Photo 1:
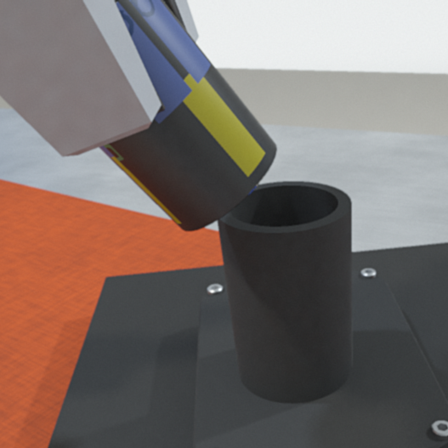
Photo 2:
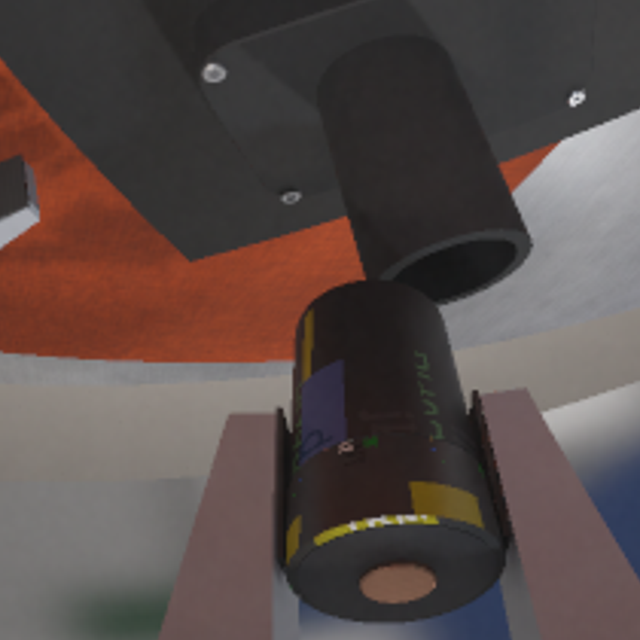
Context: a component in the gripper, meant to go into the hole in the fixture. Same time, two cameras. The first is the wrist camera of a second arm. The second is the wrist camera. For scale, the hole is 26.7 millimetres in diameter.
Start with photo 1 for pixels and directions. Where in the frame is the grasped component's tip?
(228, 186)

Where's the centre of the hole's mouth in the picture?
(283, 204)

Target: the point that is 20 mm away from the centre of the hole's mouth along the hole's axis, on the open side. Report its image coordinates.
(277, 119)

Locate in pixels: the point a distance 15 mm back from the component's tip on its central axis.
(176, 128)

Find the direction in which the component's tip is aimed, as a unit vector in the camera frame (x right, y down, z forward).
[0.58, 0.60, 0.54]

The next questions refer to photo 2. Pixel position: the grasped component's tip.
(370, 338)

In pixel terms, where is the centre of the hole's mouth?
(453, 273)

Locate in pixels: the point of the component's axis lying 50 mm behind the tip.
(397, 577)

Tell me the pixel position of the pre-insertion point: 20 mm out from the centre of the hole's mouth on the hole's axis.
(486, 365)

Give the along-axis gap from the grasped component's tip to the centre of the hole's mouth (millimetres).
12 mm

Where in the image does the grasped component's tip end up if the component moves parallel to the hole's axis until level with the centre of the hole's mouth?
(354, 279)

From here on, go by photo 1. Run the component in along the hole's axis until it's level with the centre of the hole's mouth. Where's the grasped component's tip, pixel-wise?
(234, 239)

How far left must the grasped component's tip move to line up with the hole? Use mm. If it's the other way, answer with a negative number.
-12

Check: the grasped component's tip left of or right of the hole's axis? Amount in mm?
Left, 12 mm

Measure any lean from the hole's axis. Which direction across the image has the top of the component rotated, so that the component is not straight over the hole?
Left

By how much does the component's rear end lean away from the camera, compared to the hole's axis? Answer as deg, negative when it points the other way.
-4

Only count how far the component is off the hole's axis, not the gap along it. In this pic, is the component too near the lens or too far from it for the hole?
Too near

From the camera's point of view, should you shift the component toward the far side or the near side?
The far side

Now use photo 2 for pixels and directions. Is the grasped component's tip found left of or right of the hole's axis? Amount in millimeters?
Left, 18 mm

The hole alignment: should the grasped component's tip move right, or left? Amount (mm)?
Right, 18 mm
